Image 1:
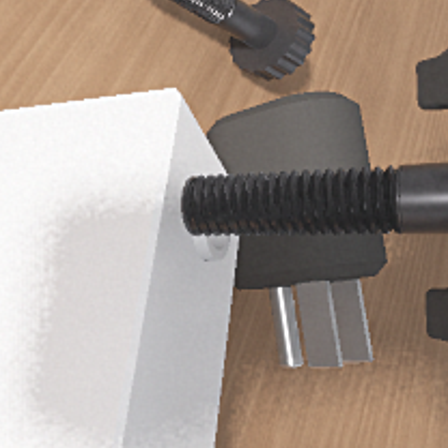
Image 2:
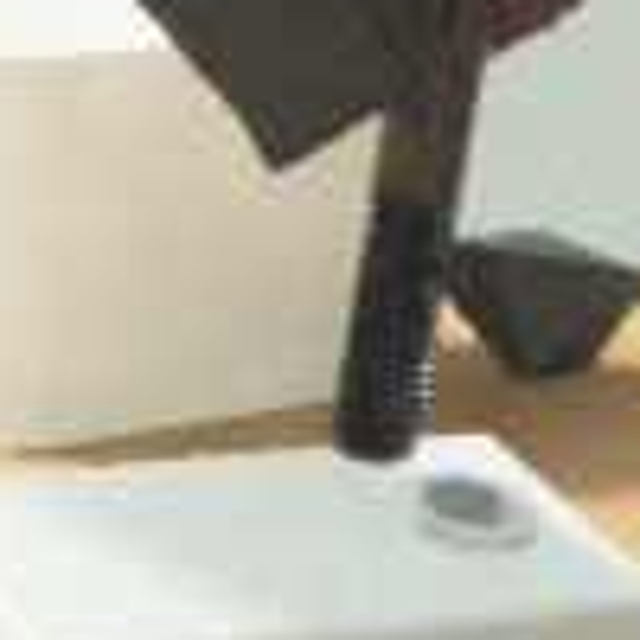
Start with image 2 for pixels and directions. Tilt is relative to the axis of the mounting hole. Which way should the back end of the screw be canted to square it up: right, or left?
It should be canted right.
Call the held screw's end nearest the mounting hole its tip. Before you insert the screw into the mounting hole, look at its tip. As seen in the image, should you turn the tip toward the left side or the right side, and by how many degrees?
The left side, 2 degrees
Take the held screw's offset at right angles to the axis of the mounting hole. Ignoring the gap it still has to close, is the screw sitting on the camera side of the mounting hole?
No
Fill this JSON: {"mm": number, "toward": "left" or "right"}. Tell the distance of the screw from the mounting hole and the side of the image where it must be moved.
{"mm": 9.3, "toward": "right"}
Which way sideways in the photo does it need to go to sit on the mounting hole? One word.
right
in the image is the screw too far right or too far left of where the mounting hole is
too far left
